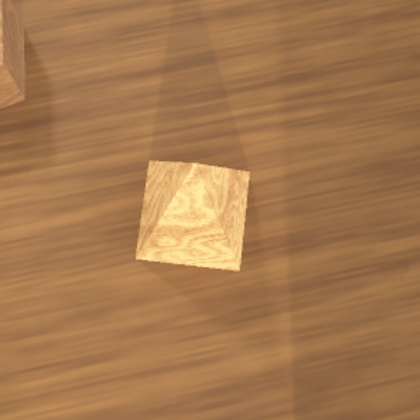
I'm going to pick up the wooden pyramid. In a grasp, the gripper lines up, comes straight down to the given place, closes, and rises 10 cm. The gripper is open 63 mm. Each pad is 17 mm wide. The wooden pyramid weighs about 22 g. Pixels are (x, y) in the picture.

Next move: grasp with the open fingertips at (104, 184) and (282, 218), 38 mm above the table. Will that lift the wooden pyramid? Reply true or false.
true
